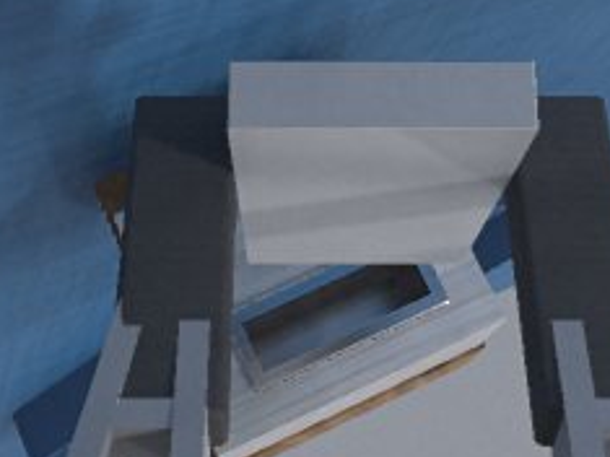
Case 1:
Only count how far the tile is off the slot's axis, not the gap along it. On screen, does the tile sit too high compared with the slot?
Yes
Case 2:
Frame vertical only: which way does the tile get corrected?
Toward the bottom
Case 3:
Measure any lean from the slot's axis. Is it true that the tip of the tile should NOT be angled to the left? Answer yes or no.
no
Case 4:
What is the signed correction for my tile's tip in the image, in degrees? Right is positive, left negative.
-2°
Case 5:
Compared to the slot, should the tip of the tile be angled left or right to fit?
Left.
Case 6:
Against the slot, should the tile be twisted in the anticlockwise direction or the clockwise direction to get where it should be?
anticlockwise
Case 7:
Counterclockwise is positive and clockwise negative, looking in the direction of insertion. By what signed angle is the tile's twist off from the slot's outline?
-25°
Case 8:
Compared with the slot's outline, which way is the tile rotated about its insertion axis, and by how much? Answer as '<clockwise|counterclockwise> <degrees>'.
clockwise 25
